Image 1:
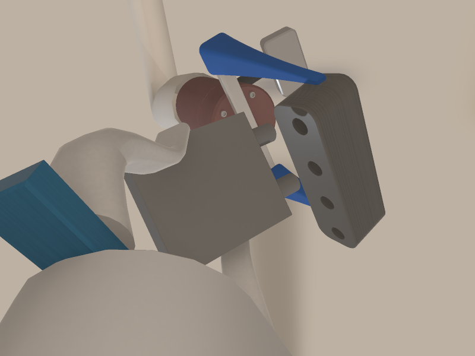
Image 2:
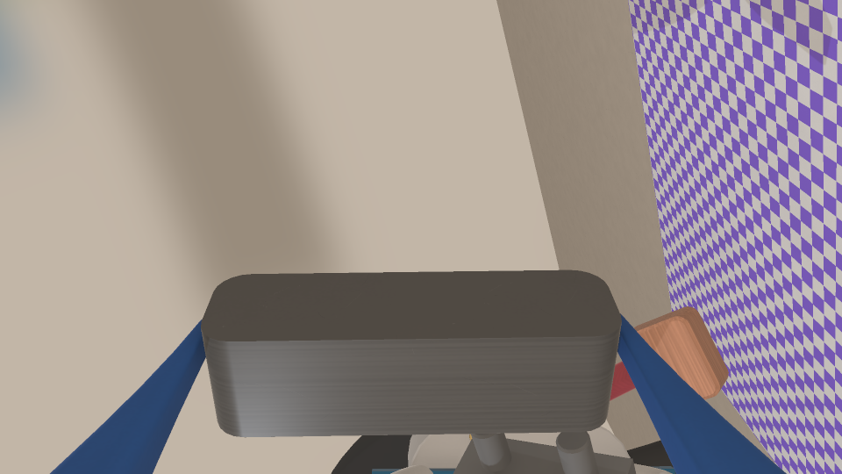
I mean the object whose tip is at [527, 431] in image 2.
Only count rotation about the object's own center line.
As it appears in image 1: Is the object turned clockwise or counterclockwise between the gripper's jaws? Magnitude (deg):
29° counterclockwise
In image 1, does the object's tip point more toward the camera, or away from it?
Away
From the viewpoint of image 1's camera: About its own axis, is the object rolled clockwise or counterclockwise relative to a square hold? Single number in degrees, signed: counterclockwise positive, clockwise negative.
29
